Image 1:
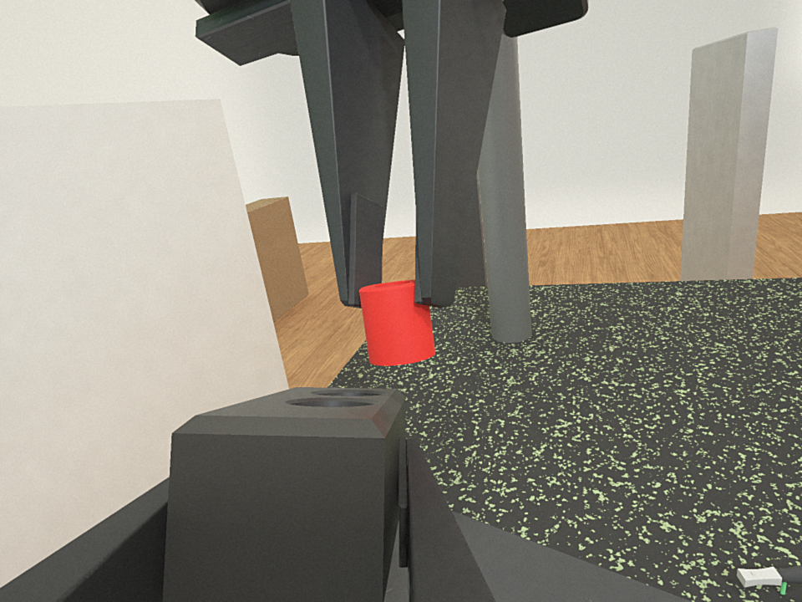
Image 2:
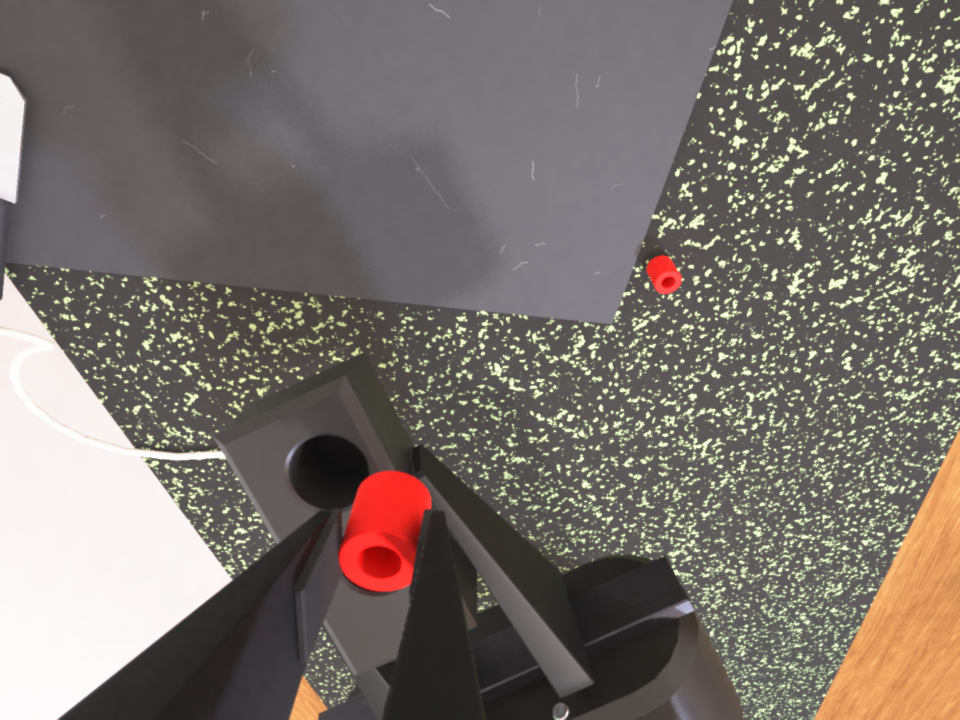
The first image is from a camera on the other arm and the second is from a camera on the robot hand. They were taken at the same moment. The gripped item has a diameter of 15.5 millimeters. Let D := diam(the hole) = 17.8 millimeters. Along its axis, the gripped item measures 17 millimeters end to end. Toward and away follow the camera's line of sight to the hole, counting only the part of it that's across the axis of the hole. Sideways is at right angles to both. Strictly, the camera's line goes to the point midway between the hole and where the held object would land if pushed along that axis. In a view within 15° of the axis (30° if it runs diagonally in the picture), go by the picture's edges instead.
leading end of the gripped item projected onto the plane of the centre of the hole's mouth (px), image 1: (401, 396)
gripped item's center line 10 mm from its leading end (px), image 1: (396, 314)
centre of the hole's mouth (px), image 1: (349, 392)
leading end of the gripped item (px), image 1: (402, 356)
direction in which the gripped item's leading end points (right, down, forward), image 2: [0.03, -0.46, 0.89]
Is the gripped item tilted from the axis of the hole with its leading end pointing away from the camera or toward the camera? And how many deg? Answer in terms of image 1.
12° away
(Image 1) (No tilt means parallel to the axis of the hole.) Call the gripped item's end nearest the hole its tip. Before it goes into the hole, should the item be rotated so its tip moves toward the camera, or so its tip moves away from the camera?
It should be rotated so its tip moves toward the camera.
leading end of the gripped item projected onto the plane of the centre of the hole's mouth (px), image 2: (399, 482)
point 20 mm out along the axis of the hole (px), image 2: (303, 516)
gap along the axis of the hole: 9 mm
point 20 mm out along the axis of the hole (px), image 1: (351, 312)
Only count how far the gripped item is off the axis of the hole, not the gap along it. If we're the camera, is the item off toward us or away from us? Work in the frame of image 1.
toward us
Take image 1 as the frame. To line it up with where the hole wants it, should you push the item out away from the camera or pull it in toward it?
Push out
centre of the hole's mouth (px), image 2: (328, 474)
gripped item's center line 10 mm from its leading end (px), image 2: (385, 535)
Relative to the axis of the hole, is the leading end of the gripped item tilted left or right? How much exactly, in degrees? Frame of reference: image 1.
9° right
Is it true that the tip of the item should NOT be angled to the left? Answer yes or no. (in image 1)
no
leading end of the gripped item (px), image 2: (393, 501)
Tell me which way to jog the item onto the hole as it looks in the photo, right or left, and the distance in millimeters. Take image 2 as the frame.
Left, 15 millimeters
